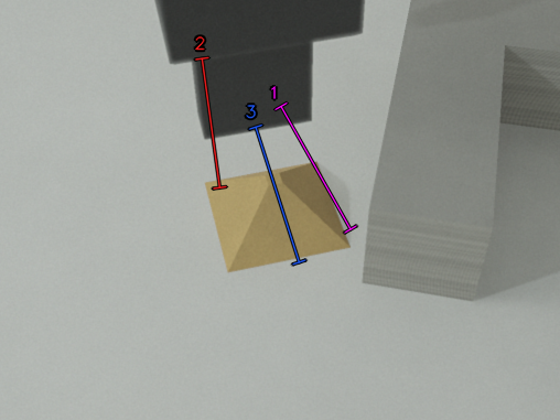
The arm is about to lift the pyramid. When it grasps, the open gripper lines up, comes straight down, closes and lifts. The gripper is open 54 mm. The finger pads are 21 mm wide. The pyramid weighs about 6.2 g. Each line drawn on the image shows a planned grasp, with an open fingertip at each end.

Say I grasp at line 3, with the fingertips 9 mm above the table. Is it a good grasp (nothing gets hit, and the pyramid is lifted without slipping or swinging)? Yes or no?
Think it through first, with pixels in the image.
Open fingertips: (255, 127) and (299, 262)
Way in: clear.
The fingers overlap it by 6 mm from their tips.
They meet a corner or a slope.
That's too steep for friction to hold.
Answer: No
